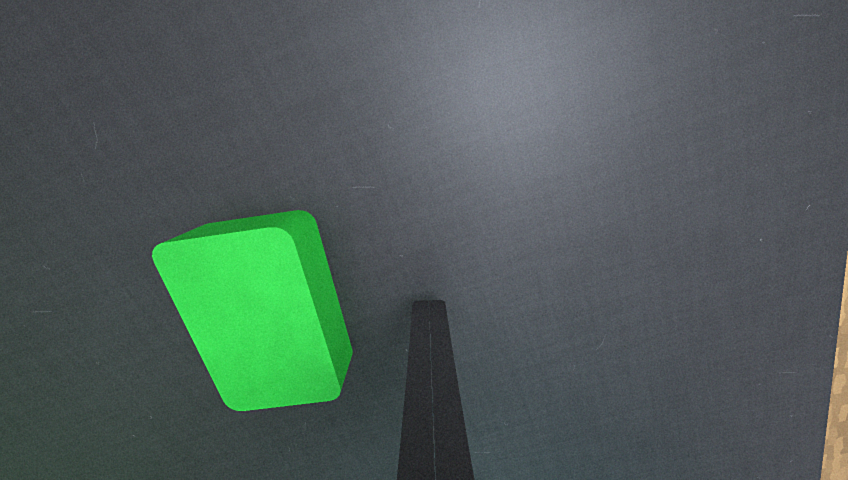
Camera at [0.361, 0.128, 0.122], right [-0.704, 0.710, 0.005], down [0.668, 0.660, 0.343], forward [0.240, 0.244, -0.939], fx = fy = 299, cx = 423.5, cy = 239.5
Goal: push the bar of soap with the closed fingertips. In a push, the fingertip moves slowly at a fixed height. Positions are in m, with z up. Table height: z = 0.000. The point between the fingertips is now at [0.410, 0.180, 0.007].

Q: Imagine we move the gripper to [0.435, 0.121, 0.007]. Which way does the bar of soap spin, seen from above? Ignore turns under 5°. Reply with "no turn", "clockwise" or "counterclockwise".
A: counterclockwise

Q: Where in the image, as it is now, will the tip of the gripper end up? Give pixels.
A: [284, 253]

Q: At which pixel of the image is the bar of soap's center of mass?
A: [269, 313]

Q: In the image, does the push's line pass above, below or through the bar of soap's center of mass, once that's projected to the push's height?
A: Above it
